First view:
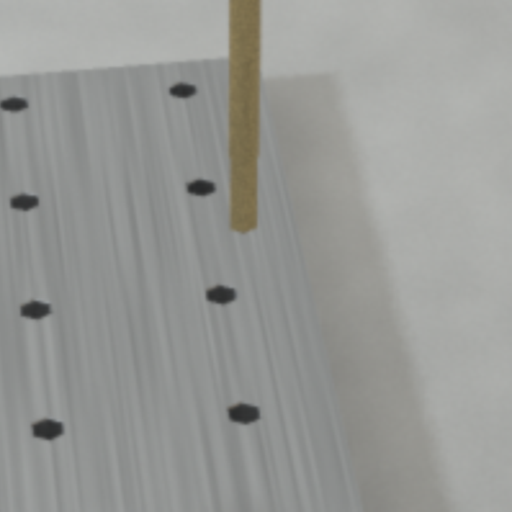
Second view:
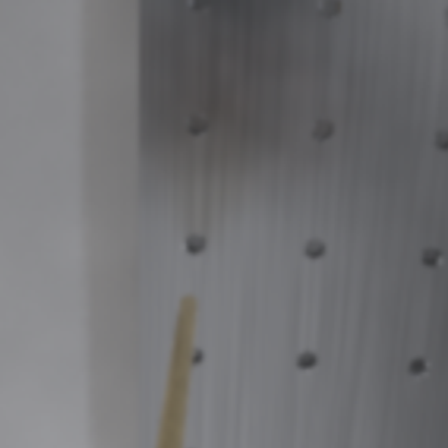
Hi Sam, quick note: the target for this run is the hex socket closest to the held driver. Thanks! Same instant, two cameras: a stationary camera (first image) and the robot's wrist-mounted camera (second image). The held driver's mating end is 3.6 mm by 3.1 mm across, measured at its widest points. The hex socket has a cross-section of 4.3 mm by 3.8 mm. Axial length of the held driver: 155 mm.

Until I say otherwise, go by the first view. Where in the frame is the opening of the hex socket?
[244, 412]
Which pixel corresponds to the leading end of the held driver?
[243, 225]
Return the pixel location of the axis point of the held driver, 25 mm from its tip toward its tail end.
[244, 39]
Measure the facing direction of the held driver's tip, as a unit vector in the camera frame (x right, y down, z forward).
[0.07, 0.67, 0.74]
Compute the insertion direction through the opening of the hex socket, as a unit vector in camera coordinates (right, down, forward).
[0.07, 0.70, 0.71]
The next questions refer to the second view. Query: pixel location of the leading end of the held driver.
[188, 303]
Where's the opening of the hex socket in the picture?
[195, 244]
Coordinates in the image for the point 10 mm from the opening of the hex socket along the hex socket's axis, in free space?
[193, 258]
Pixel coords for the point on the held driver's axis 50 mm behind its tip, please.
[174, 411]
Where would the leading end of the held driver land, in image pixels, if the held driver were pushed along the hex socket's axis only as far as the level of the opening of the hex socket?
[194, 264]
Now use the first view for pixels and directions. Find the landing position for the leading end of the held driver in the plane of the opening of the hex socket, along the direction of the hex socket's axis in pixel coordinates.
[241, 391]
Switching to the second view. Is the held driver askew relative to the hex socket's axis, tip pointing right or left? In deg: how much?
0°
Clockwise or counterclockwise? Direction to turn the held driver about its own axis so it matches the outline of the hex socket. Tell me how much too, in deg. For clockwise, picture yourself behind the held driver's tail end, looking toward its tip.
Hard to tell from this view: probably between 12° clockwise and 22° counterclockwise. A closer look or another angle would help.
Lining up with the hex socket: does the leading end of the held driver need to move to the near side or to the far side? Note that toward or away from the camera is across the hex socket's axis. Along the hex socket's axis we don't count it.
near side
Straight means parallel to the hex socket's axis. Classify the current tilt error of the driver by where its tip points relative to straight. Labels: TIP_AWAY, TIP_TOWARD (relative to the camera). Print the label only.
TIP_AWAY
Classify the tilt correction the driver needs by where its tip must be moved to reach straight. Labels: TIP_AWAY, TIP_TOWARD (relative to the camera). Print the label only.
TIP_TOWARD
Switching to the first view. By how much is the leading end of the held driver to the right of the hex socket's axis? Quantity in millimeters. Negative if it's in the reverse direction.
0
